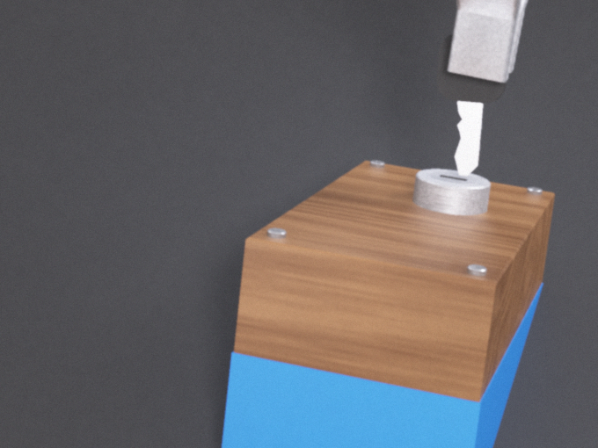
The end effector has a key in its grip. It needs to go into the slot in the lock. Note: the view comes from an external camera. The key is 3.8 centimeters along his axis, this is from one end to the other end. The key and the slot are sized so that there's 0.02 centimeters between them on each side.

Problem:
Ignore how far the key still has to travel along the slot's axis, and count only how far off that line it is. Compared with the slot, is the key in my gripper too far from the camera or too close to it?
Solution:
It's too close to the camera.
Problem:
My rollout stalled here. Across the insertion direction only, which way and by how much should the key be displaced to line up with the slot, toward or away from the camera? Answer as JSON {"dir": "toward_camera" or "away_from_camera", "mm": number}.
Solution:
{"dir": "away_from_camera", "mm": 2.9}
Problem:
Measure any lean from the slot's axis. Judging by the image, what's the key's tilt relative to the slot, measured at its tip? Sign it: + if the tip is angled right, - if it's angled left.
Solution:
3°
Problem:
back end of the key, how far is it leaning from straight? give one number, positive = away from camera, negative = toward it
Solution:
+6°
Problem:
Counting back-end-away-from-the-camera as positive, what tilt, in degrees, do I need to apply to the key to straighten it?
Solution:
-6 degrees
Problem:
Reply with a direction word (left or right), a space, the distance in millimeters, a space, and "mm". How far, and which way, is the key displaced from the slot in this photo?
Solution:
right 2.6 mm
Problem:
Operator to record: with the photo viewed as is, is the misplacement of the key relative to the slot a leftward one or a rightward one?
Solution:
Rightward
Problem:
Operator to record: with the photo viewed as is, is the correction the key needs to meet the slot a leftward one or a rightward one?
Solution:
Leftward
